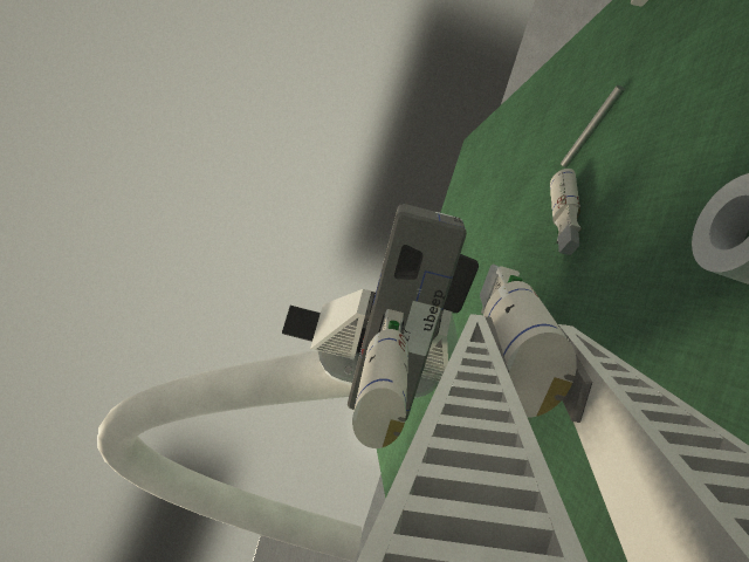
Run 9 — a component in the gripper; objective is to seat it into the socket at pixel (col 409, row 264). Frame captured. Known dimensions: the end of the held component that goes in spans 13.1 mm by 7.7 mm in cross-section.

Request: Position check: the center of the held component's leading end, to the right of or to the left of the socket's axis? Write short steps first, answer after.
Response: Tip at (495, 283), socket at (409, 264)
Gap along the axis ≈ 9.8 mm
Pushed straight in, it lands at (491, 274)
Its miss has a component of 79.4 px right
Scale that way ≈ 2.68 px/mm
Offset = 79.4 / 2.68 = 29.6 mm
Answer: right

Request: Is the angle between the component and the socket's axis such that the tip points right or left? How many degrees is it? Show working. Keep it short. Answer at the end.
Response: Tip at (495, 283)
50 mm back along its center line: (522, 341)
If it were straight, that would be at (523, 351)
The difference has a component of 0.2 px left
At about 3.99 px/mm, that's 0.2 / 3.99 = 0.1 mm
Its back end leans asin(0.1 / 50) = 0° that way
Answer: 0°

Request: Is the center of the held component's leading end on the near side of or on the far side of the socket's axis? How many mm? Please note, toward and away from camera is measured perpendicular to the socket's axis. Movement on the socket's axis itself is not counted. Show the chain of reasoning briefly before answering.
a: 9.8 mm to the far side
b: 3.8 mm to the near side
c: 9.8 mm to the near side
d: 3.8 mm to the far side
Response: Tip at (495, 283), socket at (409, 264)
Gap along the axis ≈ 9.8 mm
Pushed straight in, it lands at (491, 274)
Its miss has a component of 24.4 px to the far side
Scale that way ≈ 2.5 px/mm
Offset = 24.4 / 2.5 = 9.8 mm
Answer: a

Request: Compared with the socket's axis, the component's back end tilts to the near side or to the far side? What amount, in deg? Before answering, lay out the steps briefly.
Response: If it were straight, the component would be seen about 22° from end-on
It's seen about 19° from end-on
Its back end leans 22 - 19 = 3° to the near side, so its tip points to the far side
Answer: 3° to the near side
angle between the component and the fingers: 4°
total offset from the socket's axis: 31.2 mm
